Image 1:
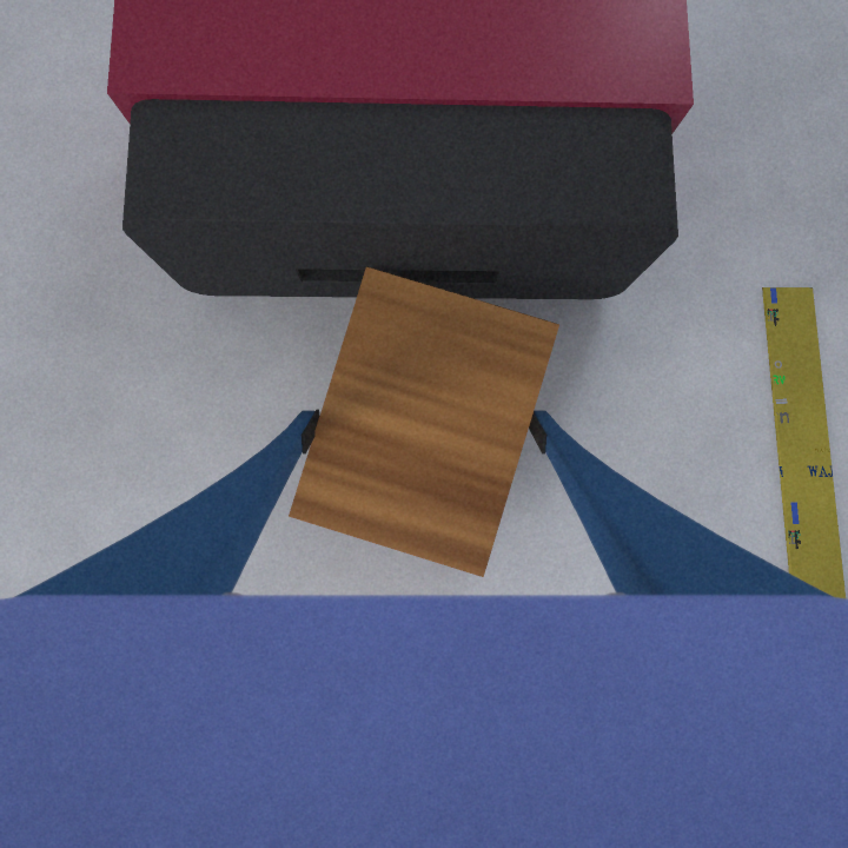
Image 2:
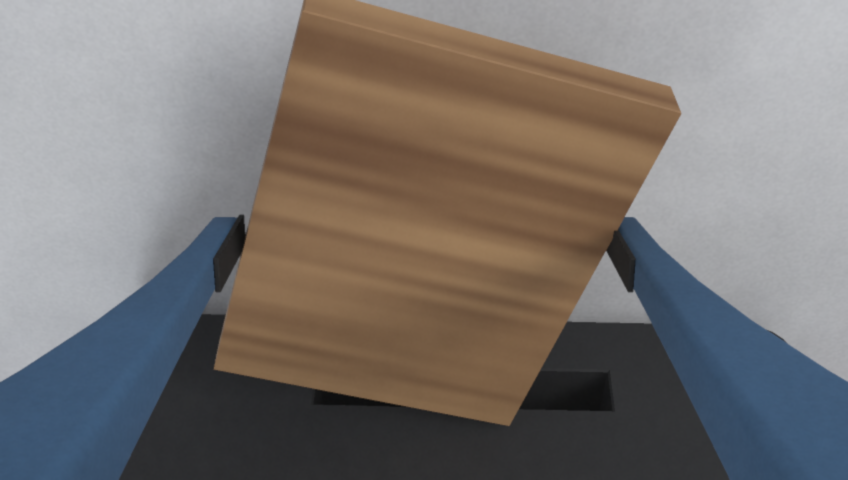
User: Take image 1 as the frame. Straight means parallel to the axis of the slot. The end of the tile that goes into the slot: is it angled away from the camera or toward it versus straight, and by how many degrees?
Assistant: Toward the camera, 6°
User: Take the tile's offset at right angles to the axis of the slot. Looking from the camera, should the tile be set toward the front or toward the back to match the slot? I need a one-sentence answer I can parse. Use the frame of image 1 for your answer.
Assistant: It should be set toward the back.
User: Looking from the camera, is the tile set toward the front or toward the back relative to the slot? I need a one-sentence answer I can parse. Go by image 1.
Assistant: It is set toward the front.
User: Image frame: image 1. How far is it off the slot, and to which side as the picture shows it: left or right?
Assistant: 17.1 mm to the right
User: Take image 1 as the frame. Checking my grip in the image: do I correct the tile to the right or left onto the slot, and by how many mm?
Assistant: Left, 17.1 mm
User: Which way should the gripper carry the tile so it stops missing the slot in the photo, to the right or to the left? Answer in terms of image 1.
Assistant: It should carry it to the left.
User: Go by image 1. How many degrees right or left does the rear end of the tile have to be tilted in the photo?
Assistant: 17° right.
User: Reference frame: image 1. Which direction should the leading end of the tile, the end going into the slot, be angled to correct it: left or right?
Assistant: left
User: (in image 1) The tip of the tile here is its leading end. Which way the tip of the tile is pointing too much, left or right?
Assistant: It points too much to the right.
